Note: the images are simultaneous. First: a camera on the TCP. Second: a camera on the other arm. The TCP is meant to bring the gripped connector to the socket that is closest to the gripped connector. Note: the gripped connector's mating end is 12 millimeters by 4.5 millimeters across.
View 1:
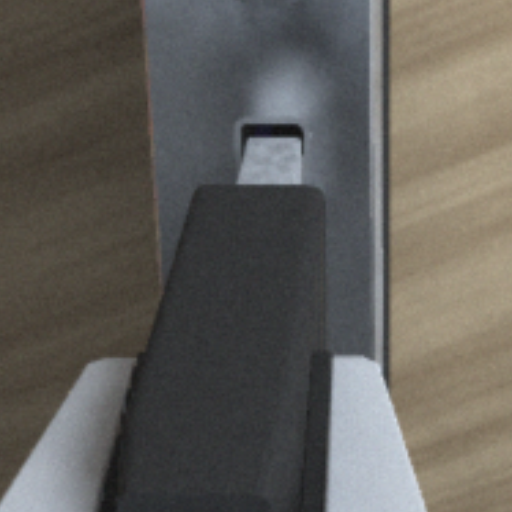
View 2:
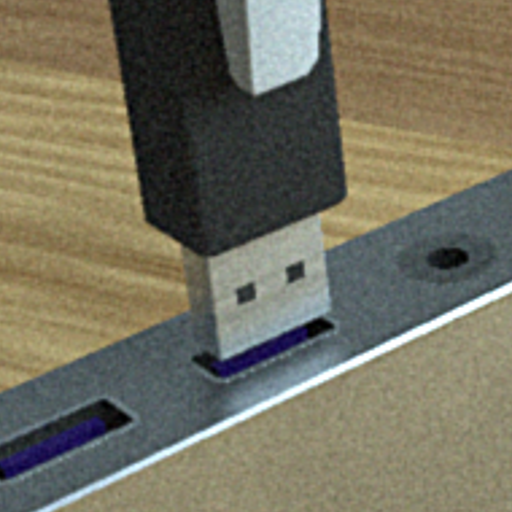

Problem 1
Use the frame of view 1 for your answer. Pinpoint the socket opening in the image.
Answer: [273, 192]
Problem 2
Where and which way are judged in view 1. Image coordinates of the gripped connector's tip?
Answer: [276, 202]
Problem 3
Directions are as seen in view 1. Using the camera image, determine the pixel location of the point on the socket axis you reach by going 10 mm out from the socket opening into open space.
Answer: [262, 249]
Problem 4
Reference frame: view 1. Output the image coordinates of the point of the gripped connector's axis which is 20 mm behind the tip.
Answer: [251, 327]
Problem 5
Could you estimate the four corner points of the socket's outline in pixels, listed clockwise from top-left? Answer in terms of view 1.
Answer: [240, 123], [303, 123], [306, 258], [245, 258]
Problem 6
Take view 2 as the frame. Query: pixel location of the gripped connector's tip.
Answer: [264, 327]
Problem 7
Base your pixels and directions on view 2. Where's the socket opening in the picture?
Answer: [264, 342]
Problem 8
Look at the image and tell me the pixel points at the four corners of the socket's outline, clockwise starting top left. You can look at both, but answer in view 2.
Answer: [188, 359], [304, 306], [338, 327], [221, 381]
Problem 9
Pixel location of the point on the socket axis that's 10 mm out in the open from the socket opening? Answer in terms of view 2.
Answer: [251, 248]
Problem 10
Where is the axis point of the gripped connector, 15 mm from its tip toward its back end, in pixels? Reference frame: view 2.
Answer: [243, 182]
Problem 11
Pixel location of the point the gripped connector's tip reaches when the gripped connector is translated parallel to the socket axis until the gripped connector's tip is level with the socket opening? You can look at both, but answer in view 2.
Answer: [266, 344]
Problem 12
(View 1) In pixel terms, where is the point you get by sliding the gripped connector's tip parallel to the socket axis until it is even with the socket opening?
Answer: [278, 192]
